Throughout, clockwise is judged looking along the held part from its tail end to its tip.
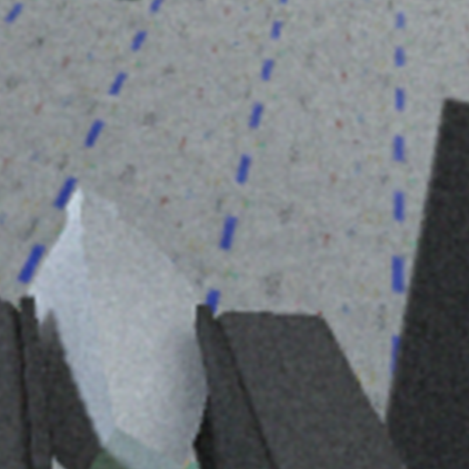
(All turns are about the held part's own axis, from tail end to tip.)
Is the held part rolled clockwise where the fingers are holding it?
yes
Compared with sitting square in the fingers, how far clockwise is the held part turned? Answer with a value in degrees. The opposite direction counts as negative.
28
